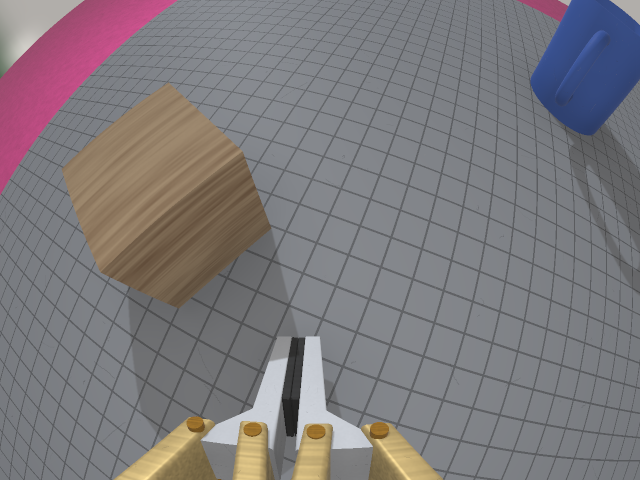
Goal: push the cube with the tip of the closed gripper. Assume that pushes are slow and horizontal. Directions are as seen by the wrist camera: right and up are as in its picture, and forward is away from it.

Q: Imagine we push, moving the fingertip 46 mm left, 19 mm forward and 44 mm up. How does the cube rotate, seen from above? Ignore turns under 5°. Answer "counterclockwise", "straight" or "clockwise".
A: straight
